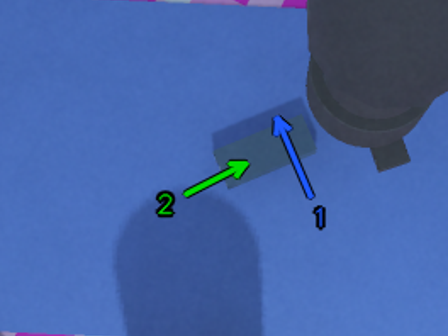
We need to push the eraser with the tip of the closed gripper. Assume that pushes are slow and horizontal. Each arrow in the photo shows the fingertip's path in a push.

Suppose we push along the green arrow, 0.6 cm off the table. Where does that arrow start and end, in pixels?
From [186, 193] to [245, 163]

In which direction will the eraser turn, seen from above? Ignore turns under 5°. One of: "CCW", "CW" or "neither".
neither
